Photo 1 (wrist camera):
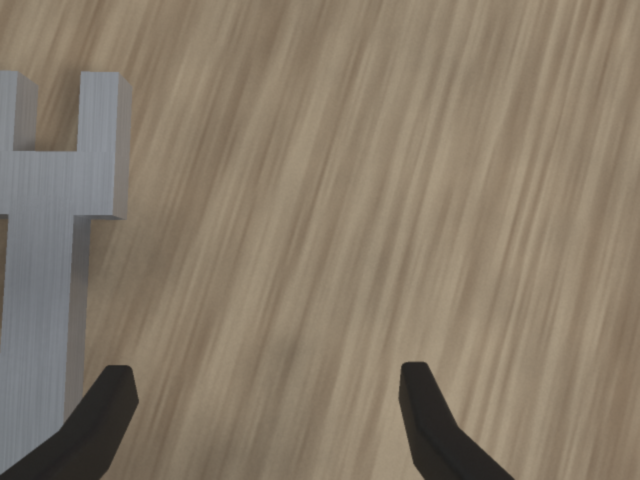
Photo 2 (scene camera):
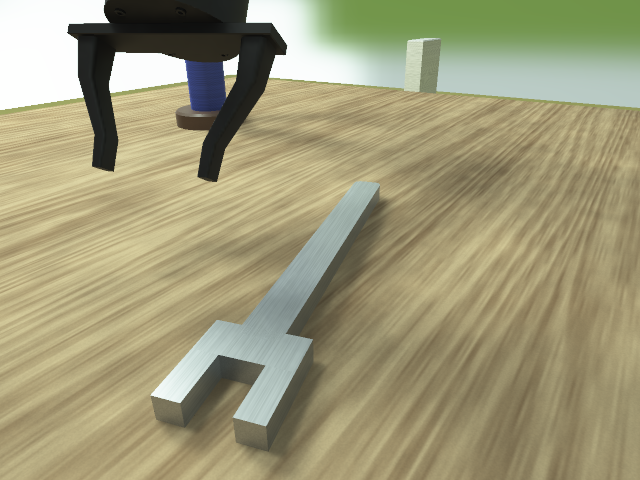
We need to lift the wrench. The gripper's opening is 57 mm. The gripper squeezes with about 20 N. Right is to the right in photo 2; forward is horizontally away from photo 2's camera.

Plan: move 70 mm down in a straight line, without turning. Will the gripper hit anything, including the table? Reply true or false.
true
